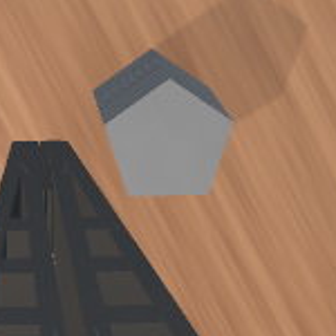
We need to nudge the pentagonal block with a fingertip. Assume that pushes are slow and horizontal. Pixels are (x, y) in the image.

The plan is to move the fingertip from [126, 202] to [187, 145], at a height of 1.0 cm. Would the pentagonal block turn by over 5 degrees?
Yes
